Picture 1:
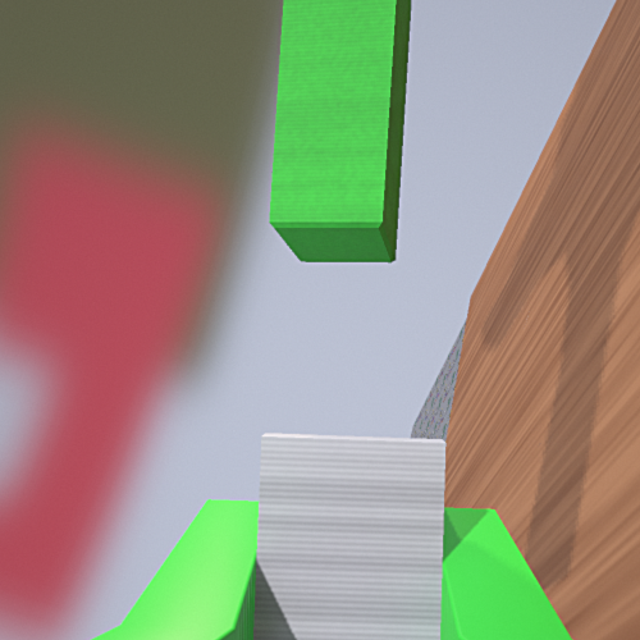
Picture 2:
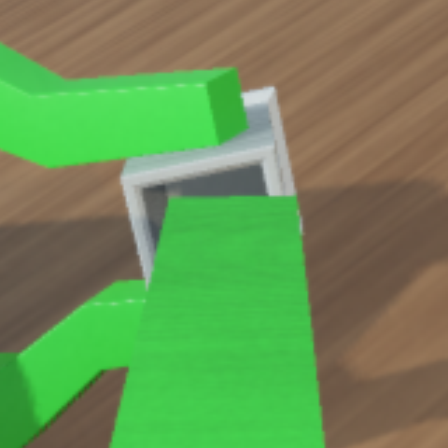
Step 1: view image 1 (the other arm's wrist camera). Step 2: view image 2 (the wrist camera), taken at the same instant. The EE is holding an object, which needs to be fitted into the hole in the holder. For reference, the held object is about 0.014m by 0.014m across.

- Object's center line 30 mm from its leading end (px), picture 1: (350, 20)
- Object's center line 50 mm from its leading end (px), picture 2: (226, 428)
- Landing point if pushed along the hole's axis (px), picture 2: (234, 208)
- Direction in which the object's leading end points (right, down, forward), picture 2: [0.00, -0.38, 0.93]

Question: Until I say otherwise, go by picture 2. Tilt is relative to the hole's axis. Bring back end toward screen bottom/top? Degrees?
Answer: Toward screen top, 2°
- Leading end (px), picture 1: (336, 246)
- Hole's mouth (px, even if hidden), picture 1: (353, 441)

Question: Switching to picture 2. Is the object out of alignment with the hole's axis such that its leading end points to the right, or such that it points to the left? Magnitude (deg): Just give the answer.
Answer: Right, 1 deg
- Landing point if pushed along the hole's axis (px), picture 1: (329, 442)
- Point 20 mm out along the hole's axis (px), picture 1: (359, 283)
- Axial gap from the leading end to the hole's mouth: 26 mm
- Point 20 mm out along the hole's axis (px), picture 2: (212, 276)

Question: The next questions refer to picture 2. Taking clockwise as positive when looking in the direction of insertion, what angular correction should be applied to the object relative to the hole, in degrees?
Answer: -10°

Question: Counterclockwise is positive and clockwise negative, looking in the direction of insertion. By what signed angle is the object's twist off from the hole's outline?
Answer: -10°
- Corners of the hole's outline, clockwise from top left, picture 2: (140, 189), (262, 164), (286, 283), (167, 307)
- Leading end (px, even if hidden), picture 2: (234, 256)

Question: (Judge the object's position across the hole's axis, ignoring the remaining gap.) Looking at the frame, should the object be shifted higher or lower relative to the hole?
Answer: Lower
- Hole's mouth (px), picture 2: (214, 237)

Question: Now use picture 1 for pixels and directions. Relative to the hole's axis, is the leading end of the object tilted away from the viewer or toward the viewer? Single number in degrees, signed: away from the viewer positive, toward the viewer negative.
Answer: +1

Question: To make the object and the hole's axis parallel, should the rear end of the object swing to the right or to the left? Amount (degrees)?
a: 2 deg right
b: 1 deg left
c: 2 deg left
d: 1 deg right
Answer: c

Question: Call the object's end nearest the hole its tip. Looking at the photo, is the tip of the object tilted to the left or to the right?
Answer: To the left.
